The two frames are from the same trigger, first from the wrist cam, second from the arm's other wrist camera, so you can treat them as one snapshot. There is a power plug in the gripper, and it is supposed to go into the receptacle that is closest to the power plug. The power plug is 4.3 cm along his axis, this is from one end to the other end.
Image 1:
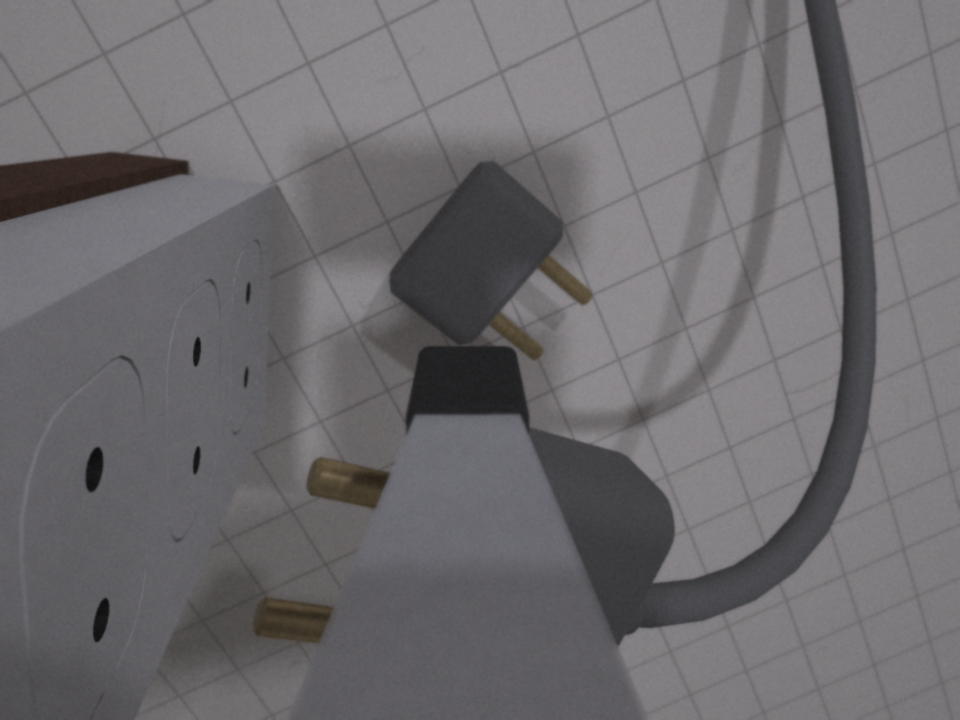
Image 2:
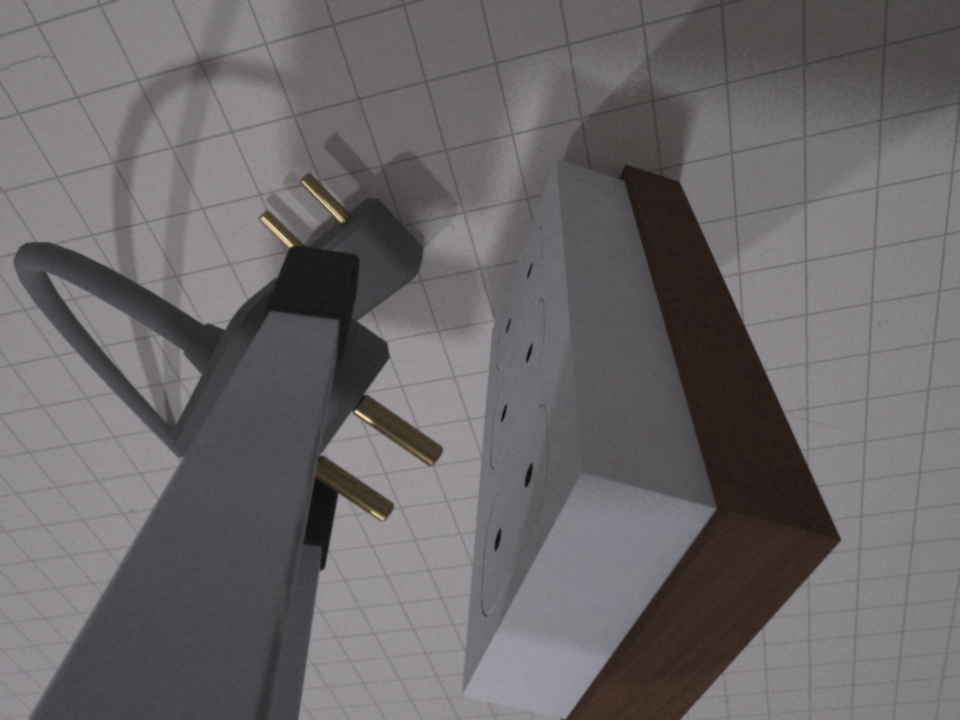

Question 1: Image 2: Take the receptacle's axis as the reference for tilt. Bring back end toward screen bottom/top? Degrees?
Toward screen bottom, 19°

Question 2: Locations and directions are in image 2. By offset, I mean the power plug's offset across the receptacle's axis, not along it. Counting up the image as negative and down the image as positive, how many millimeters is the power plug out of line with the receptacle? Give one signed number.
+0.7 mm

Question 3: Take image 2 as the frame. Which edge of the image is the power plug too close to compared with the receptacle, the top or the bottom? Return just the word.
bottom

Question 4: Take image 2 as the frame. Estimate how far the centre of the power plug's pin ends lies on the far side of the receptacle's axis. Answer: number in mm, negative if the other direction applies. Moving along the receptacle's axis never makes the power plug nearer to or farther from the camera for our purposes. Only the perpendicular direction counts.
0.8

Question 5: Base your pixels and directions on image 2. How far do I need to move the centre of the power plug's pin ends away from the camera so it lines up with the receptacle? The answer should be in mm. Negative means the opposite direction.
-0.8

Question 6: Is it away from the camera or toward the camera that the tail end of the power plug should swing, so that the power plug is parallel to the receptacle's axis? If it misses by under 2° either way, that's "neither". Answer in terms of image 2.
Away

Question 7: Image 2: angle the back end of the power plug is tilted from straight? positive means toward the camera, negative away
+3°
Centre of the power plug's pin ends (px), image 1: (283, 547)
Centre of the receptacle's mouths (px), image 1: (98, 547)
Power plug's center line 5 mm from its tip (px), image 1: (326, 554)
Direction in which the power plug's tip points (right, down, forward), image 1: [-0.88, -0.27, -0.40]
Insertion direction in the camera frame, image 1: [-0.99, -0.08, -0.13]
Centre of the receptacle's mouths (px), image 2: (512, 508)
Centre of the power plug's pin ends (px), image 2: (412, 486)
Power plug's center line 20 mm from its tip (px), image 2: (326, 427)
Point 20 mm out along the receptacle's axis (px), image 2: (413, 483)
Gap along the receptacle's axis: 19.8 mm
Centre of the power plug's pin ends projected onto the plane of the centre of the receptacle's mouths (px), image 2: (510, 512)
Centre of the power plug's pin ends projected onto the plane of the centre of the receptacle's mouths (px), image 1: (98, 538)

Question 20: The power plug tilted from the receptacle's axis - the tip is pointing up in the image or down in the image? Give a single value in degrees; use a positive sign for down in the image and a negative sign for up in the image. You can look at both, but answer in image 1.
-7

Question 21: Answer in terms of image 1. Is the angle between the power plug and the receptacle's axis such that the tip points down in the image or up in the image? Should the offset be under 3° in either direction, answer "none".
Up
